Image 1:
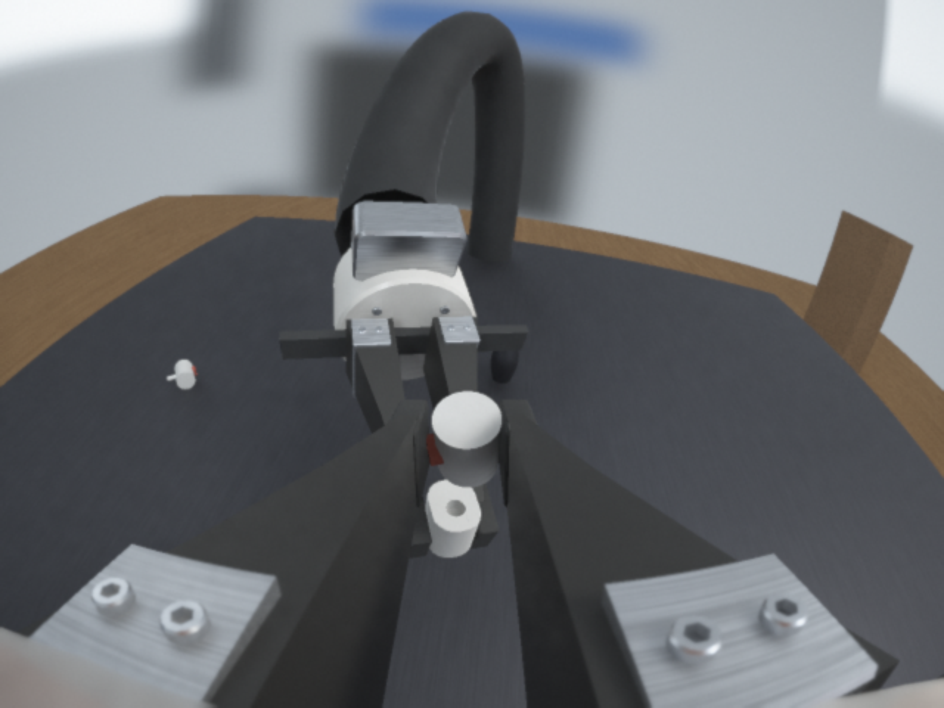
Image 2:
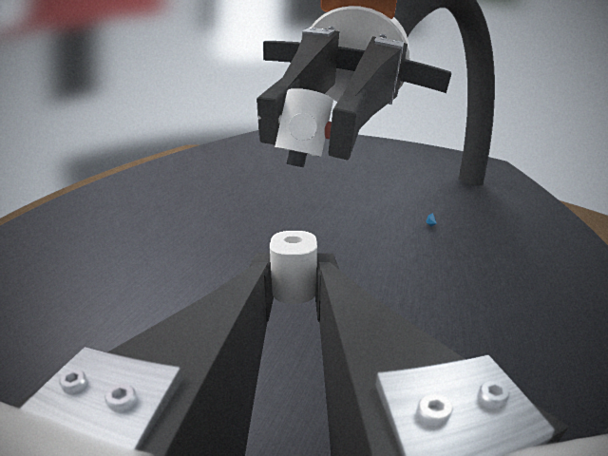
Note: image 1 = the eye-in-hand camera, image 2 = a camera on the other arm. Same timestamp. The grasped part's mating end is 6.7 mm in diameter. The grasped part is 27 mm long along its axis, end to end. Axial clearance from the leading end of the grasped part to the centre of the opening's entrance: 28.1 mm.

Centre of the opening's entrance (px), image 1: [455, 507]
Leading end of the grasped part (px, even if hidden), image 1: [468, 469]
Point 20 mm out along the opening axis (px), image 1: [464, 475]
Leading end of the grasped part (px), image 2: [295, 165]
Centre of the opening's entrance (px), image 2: [293, 239]
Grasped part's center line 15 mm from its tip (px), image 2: [303, 126]
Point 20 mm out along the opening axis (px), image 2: [292, 189]
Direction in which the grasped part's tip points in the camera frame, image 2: [-0.21, 0.95, 0.23]
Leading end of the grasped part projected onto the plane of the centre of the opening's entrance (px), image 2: [295, 235]
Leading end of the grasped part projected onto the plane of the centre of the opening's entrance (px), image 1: [455, 516]

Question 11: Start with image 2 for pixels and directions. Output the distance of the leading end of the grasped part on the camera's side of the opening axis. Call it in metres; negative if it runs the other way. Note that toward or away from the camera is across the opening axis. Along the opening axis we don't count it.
-0.004

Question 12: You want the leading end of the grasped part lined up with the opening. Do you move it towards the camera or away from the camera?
Towards

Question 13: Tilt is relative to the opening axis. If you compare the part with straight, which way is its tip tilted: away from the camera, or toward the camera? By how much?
Toward the camera, 7 degrees

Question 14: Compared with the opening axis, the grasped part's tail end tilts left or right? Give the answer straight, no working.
Right

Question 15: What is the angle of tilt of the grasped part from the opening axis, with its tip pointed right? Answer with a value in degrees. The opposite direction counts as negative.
-12

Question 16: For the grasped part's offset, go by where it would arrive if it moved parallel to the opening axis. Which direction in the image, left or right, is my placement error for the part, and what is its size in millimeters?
Right, 1 mm

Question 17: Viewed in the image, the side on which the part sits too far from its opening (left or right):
Right

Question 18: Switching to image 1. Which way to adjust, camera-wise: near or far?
Far.

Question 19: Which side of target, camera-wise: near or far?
Near.

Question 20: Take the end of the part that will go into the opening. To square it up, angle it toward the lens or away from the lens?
Toward the lens

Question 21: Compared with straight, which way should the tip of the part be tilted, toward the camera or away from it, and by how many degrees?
Toward the camera, 12°
